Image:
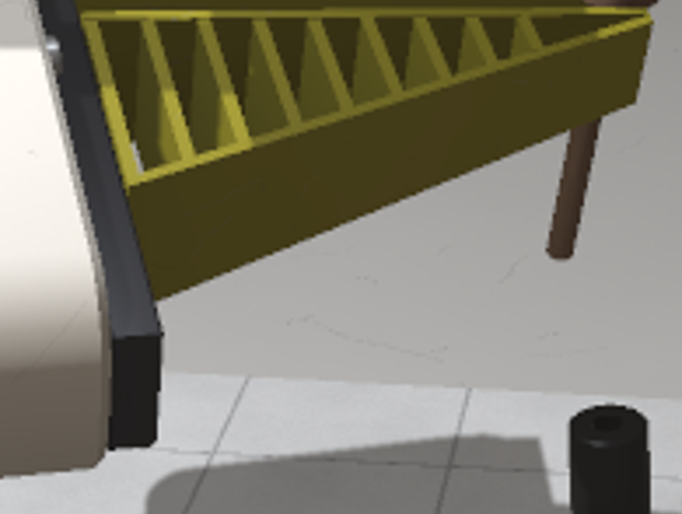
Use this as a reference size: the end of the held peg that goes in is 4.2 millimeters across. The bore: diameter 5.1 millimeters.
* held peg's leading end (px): (559, 253)
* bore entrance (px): (608, 423)
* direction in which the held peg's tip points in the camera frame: [-0.16, 0.74, 0.66]
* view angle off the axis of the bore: 60°
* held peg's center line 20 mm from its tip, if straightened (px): (554, 132)
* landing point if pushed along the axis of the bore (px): (566, 423)
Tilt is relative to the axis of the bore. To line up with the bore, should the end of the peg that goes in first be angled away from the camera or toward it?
toward
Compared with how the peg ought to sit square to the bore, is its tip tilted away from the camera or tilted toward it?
Away from the camera
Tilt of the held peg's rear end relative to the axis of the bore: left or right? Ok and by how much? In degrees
right, 11°
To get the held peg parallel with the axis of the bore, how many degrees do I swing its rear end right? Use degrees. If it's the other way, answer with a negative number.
-11
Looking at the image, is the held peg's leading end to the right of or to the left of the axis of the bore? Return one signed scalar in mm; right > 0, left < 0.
-6.6
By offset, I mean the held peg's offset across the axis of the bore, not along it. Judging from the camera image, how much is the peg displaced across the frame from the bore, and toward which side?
6.6 mm toward the left
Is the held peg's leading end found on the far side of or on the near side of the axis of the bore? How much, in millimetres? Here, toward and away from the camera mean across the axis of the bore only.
far side, 0.5 mm
